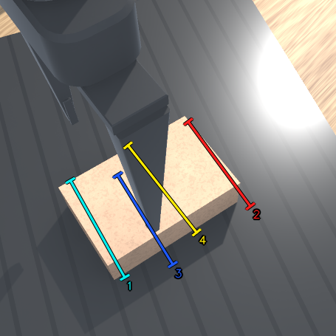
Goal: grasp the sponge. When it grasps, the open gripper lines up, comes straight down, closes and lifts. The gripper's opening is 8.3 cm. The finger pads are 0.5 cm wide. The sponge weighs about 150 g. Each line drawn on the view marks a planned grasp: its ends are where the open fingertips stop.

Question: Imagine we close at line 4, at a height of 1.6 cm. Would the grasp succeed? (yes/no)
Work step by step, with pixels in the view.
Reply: Open fingertips: [127, 145] and [196, 232]
Way in: clear.
The fingers overlap it by 1.2 cm from their tips.
Width at the pads: 6.5 cm
Once gripped, the pads press on it head-on.
Weight: about 150 g
Center of mass: [150, 194], 0.9 cm horizontally from the middle of where it's gripped
The pads can hold that.
Answer: yes
